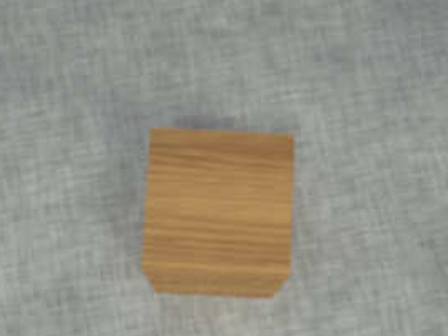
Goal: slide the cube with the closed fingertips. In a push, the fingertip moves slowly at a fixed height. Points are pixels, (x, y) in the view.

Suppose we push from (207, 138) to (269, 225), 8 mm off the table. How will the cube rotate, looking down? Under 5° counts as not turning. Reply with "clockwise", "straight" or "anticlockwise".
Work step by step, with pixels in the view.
In the view, it goes mostly down.
The center of mass is at (217, 222). Projected to the push's height, it's at (216, 235).
The push's line passes right of the center of mass.
Pushing down, right of the center of mass, turns it clockwise.
Answer: clockwise
